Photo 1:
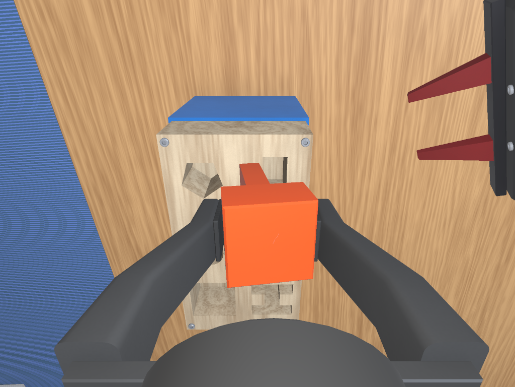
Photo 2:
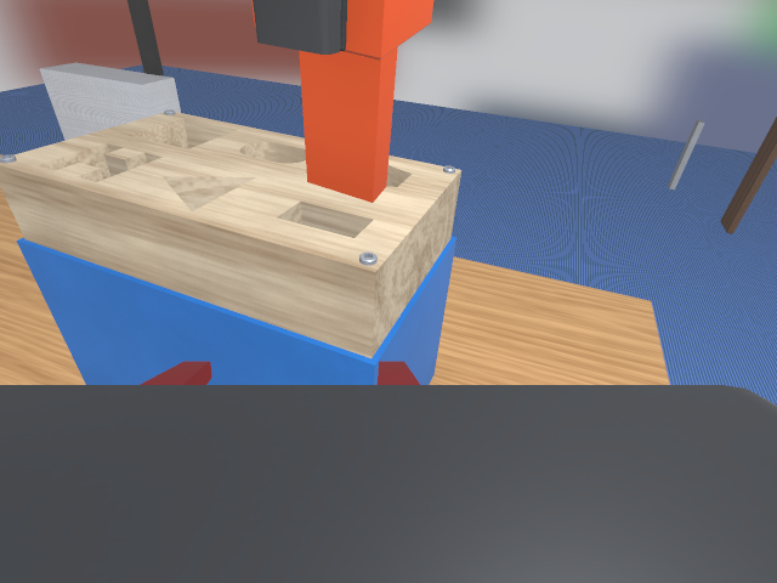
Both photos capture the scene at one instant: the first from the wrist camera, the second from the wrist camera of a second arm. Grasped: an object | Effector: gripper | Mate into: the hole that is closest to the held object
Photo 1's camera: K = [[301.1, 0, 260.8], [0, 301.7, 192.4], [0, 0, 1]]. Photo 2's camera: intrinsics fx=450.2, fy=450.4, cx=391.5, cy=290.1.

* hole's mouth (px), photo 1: (274, 179)
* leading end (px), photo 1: (249, 183)
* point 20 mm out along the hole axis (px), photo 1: (275, 190)
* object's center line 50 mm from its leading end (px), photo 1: (259, 211)
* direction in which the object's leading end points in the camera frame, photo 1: [-0.15, -0.36, 0.92]
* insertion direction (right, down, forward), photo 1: [0.00, -0.45, 0.90]
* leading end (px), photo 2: (347, 184)
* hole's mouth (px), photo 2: (325, 218)
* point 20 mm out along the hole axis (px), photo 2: (324, 172)
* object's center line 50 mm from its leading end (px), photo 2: (348, 64)
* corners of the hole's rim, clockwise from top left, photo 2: (276, 217), (300, 201), (374, 219), (354, 238)
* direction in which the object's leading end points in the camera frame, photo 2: [-0.08, 0.70, 0.71]
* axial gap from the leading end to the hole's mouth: 0.82 cm
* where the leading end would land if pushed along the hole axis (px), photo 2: (347, 201)
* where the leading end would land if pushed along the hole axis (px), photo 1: (249, 179)
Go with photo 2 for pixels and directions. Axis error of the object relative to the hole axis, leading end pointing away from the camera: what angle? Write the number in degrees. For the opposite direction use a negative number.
10
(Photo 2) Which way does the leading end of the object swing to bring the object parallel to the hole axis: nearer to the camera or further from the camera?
nearer
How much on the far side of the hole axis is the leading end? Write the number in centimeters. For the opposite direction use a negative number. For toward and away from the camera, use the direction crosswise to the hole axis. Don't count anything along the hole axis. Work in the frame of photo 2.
1.67
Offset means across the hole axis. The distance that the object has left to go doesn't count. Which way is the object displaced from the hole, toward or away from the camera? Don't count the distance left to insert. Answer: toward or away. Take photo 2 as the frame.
away
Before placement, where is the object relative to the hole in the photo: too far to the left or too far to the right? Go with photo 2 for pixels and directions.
It's too far to the right.
